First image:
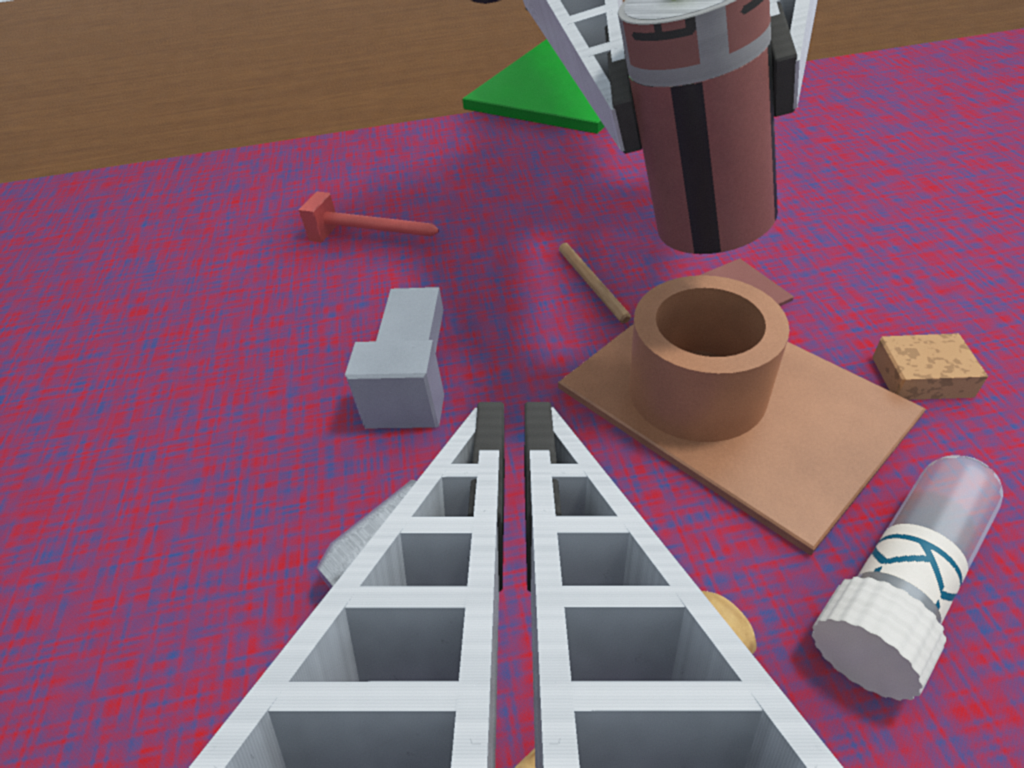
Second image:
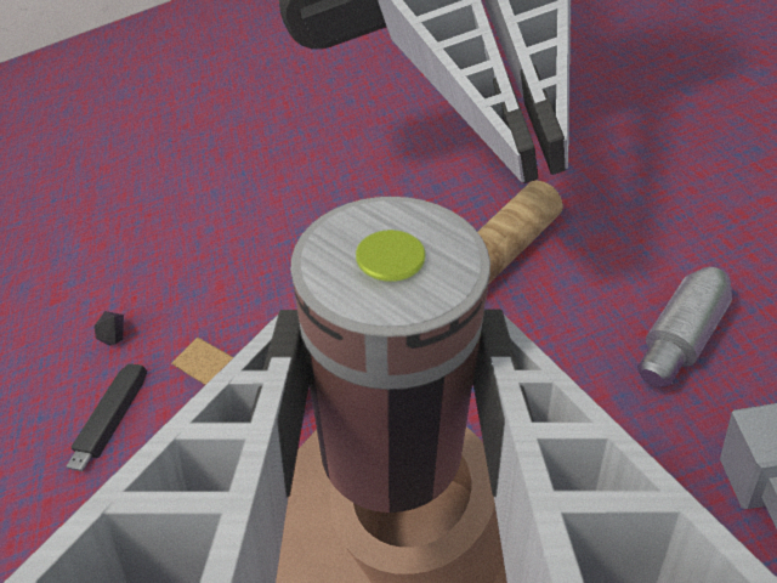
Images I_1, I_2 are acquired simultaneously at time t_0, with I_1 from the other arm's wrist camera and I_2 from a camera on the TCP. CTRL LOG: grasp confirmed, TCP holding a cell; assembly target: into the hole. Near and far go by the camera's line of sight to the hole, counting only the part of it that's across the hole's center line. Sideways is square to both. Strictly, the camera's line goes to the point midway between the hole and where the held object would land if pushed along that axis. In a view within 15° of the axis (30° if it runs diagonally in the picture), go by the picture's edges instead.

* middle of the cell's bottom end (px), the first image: (715,220)
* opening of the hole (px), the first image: (709,320)
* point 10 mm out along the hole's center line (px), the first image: (714,295)
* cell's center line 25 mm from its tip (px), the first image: (706,138)
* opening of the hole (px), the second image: (410,486)
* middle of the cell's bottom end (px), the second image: (391,445)
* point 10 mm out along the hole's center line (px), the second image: (403,469)
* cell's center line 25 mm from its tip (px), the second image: (390,383)
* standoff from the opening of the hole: 32.6 mm
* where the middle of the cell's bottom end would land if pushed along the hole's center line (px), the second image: (419,506)
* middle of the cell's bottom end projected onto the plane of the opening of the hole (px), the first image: (700,308)
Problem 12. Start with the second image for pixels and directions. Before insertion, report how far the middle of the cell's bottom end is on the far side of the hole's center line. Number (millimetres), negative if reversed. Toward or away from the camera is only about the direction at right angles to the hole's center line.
-6.3
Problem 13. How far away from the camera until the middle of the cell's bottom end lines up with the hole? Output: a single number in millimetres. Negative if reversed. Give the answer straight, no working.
6.3
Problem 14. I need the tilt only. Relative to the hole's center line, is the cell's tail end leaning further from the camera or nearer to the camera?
nearer
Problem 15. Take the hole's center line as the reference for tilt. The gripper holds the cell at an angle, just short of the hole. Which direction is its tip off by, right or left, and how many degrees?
Left, 12 degrees
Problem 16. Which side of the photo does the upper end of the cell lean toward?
The right.
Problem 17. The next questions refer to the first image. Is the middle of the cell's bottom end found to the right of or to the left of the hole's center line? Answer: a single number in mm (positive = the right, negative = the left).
-3.4
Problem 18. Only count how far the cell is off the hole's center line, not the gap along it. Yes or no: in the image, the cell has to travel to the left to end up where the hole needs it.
No
